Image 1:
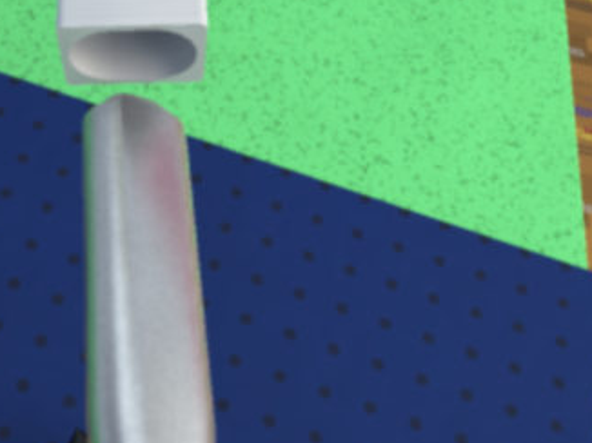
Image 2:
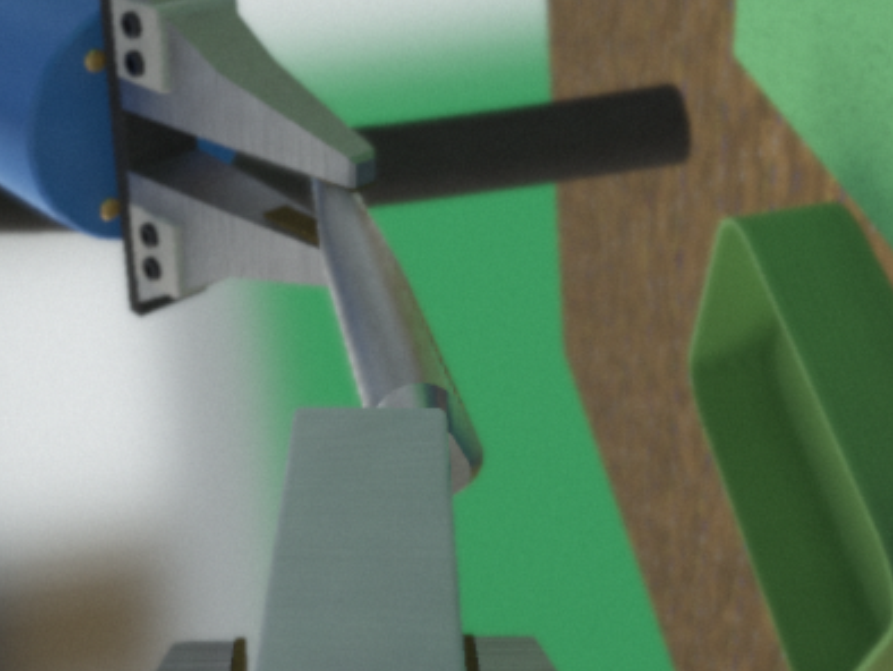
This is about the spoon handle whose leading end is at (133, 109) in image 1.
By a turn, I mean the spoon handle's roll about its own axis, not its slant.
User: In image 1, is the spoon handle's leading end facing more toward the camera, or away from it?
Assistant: Away
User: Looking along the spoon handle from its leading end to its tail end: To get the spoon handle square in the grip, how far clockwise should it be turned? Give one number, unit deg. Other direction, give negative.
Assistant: 28
